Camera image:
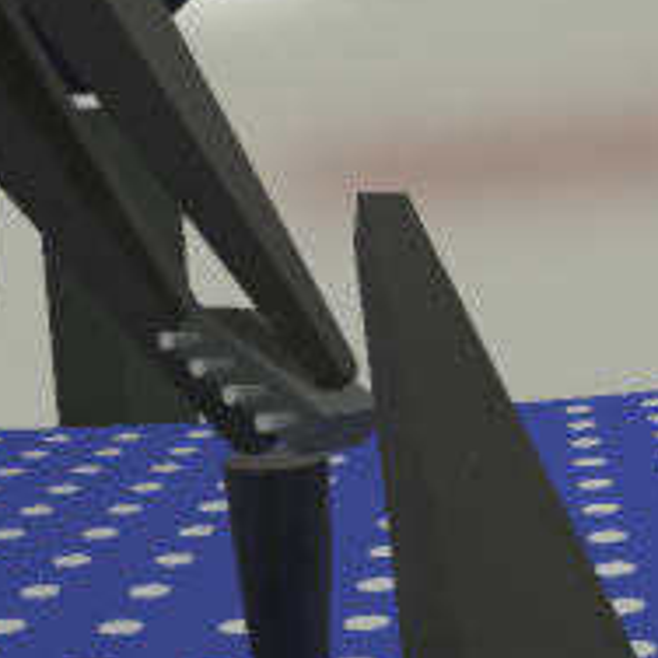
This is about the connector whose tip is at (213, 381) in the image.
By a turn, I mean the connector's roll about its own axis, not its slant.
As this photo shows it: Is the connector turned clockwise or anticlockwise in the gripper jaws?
Anticlockwise
